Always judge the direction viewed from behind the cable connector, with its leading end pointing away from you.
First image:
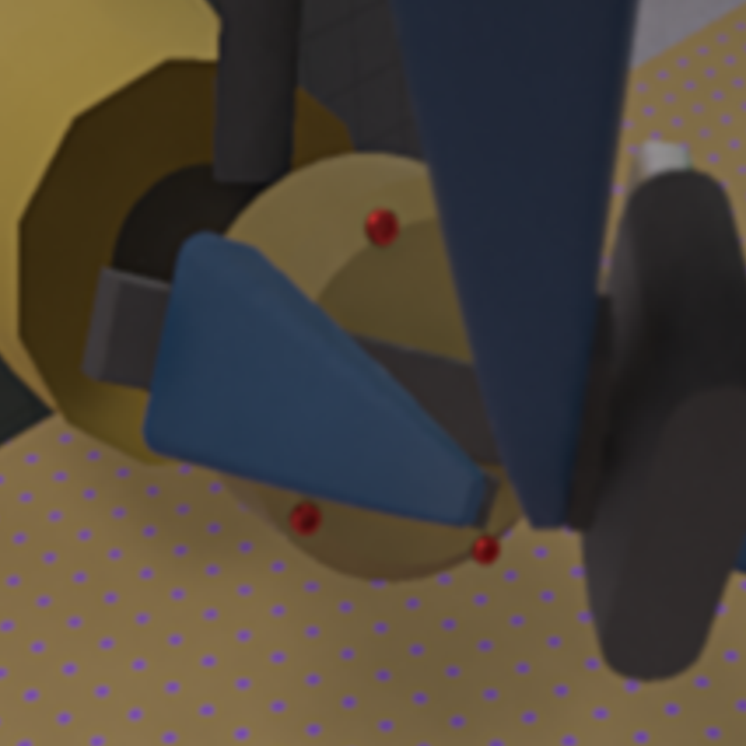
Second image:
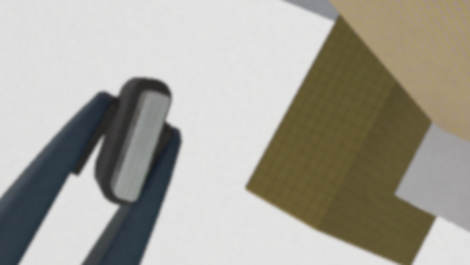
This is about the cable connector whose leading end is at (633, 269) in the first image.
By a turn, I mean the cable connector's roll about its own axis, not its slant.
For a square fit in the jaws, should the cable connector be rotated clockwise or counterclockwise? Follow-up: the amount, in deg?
counterclockwise, 9 degrees
